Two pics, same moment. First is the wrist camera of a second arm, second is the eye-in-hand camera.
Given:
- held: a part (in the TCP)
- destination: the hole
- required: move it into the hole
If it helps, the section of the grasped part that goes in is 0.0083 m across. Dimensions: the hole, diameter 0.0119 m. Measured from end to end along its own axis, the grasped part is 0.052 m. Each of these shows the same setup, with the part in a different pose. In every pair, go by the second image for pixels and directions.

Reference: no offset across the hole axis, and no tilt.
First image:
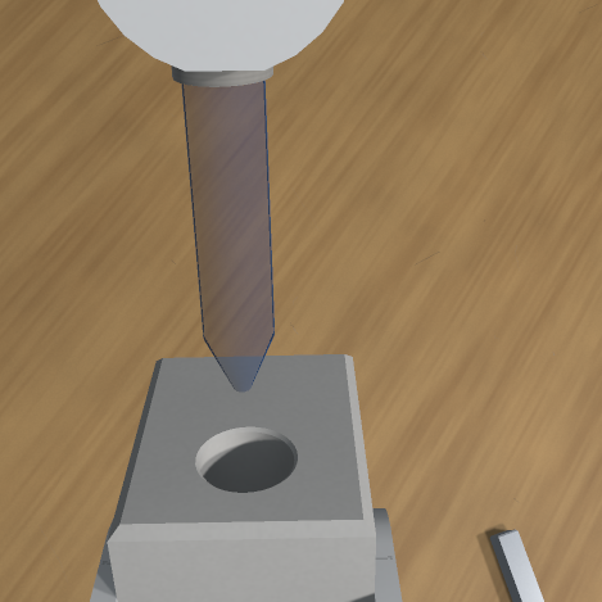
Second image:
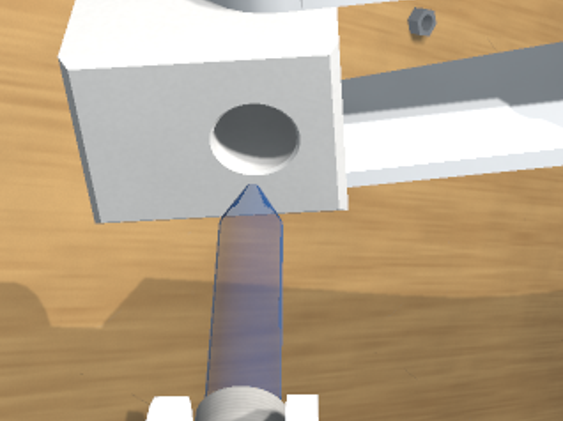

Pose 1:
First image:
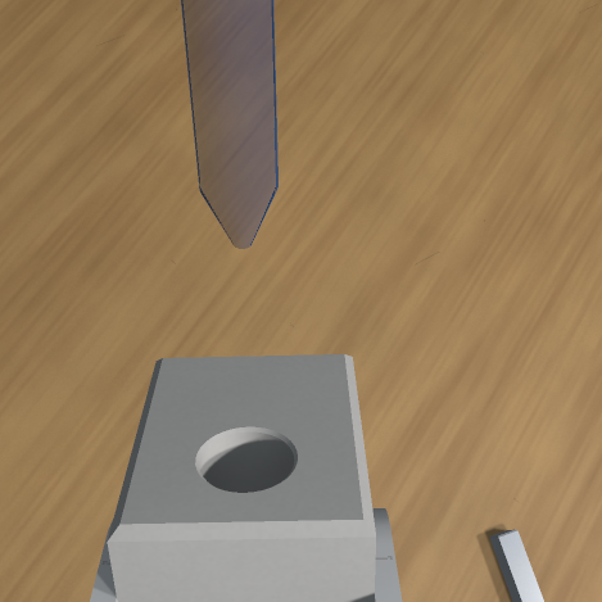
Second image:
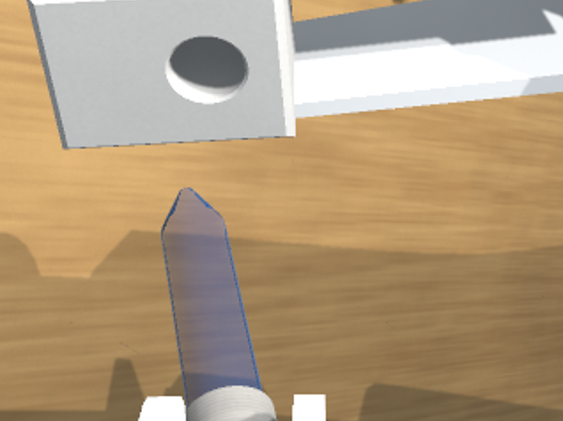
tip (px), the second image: [186, 193]
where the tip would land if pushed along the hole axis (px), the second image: [201, 65]
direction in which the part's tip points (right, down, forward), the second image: [-0.21, -0.54, 0.81]

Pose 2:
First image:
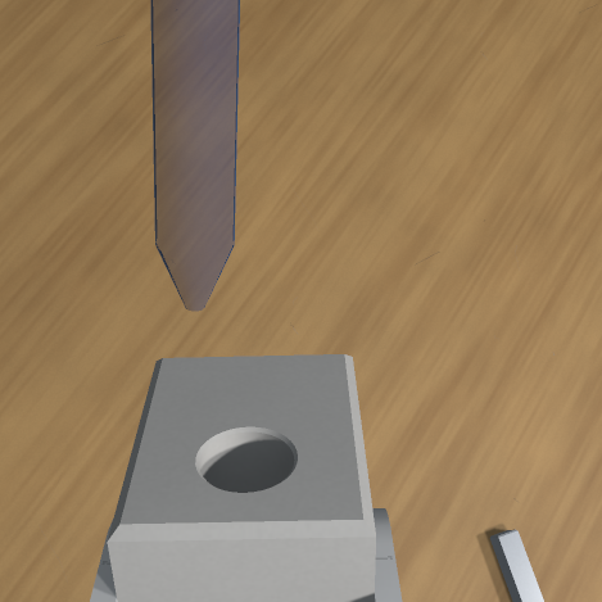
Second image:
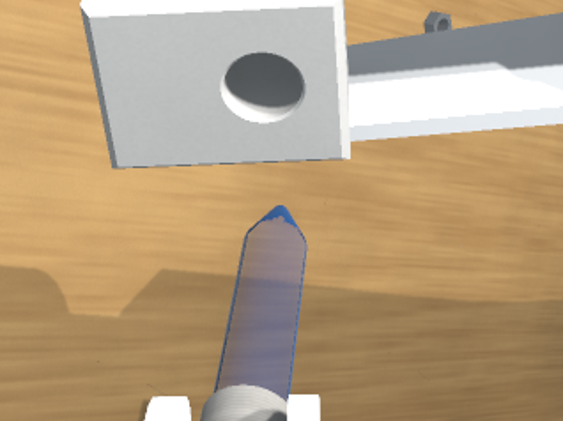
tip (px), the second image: [280, 211]
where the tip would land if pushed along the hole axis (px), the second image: [285, 110]
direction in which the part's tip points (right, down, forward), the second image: [0.07, -0.47, 0.88]
